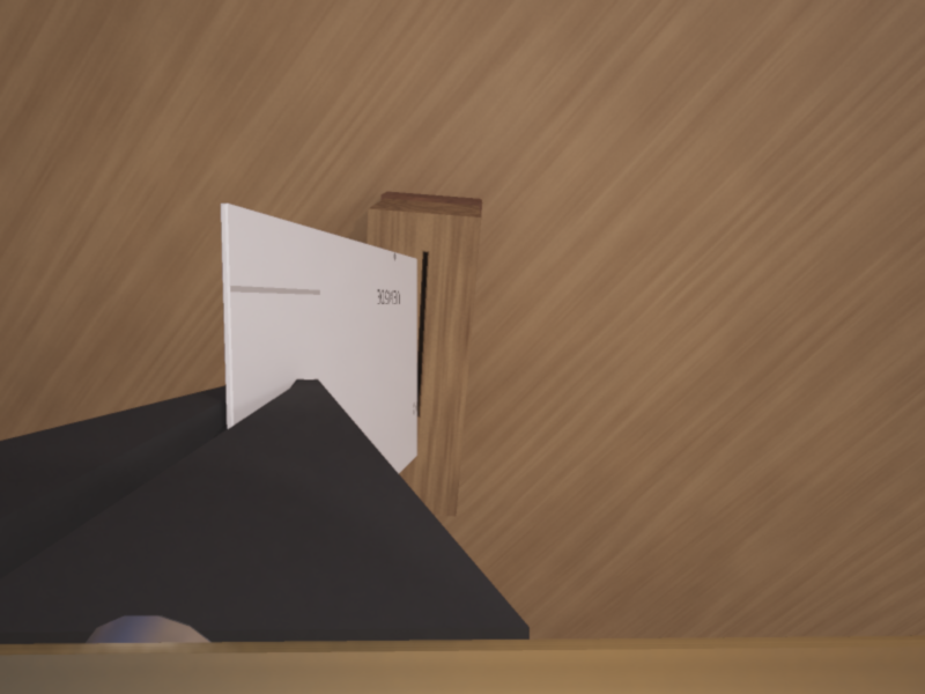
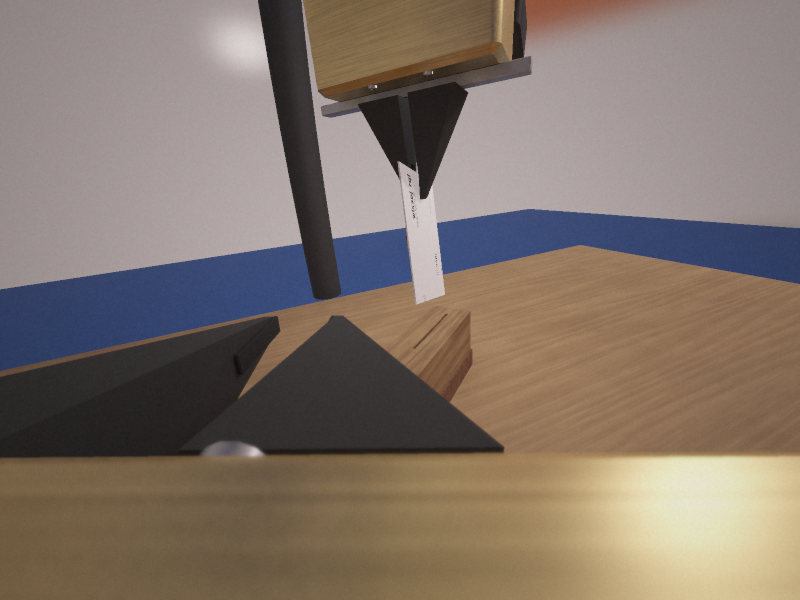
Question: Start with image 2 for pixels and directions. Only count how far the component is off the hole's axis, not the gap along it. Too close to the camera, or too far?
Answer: Too far.
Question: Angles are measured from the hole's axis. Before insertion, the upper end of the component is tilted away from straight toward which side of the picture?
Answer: Left
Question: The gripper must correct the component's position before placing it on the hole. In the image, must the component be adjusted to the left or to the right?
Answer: To the left
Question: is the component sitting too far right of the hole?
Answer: yes
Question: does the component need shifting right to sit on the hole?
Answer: no
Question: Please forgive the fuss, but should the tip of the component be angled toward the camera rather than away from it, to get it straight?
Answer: No
